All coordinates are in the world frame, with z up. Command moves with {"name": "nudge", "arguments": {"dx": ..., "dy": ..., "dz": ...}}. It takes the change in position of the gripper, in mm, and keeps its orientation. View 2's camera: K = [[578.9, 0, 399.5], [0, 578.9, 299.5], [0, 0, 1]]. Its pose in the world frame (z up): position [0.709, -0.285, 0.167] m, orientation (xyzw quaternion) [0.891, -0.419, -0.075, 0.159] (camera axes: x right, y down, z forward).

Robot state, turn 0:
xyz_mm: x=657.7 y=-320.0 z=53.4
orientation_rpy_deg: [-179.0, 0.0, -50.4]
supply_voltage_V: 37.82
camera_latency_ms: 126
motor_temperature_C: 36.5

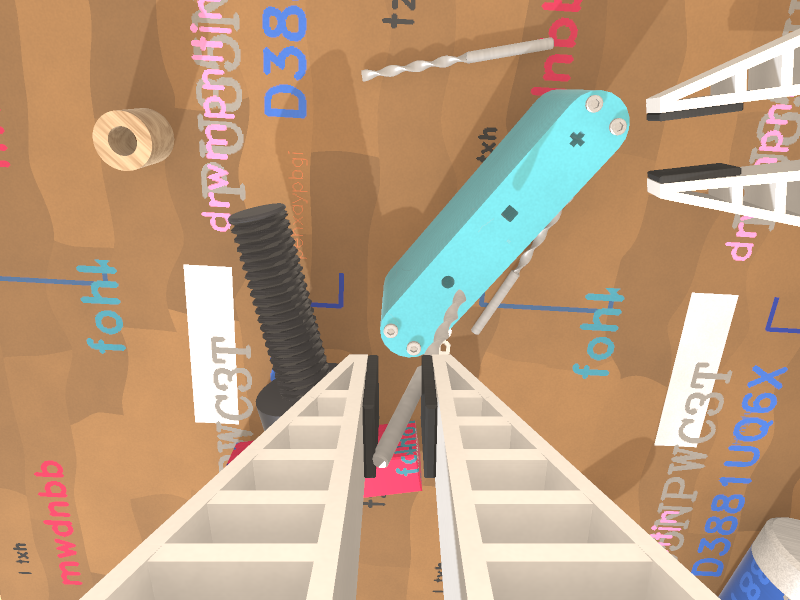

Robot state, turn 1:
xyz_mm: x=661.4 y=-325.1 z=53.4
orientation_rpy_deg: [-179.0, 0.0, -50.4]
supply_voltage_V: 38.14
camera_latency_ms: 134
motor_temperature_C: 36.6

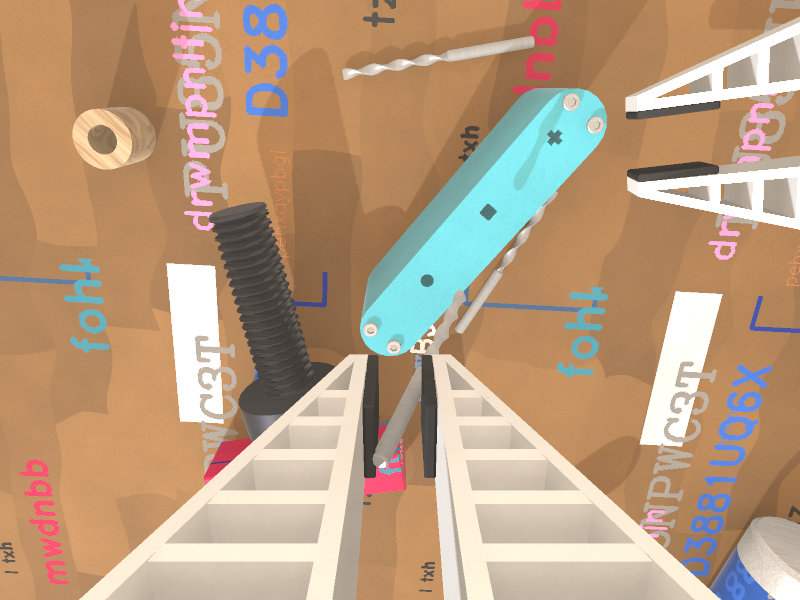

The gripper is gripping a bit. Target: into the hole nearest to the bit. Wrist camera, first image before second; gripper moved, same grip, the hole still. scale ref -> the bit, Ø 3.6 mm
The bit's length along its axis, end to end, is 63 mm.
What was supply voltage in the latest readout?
38.14 V
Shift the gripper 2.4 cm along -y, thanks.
{"name": "nudge", "arguments": {"dx": 0.0, "dy": -24.0, "dz": 0.0}}
